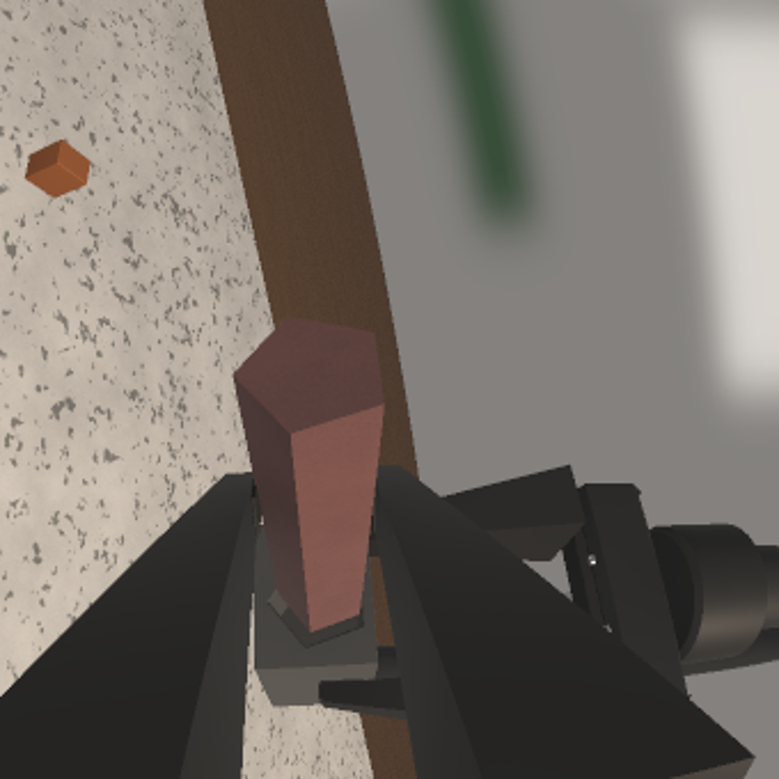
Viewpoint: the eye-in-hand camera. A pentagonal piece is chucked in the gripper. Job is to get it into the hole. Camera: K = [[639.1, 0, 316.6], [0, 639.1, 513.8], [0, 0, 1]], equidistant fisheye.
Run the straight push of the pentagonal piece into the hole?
Yes. It's lined up and straight, so guide it straight in.

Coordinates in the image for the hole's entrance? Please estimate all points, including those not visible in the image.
(319, 599)

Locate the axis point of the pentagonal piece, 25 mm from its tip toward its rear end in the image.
(321, 564)

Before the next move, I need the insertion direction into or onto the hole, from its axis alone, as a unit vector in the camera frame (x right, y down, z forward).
[0.02, 0.46, 0.89]

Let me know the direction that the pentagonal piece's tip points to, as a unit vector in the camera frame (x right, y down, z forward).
[0.02, 0.46, 0.89]

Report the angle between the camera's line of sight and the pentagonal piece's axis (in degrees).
21

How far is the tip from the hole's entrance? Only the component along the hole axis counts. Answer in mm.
Hard to tell from this far: probably 2 to 27 mm. A closer look would help.

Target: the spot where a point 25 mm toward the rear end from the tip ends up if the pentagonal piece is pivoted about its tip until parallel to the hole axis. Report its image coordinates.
(321, 564)

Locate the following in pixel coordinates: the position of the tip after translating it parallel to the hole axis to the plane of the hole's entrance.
(322, 600)

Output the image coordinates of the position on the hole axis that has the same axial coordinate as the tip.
(318, 591)
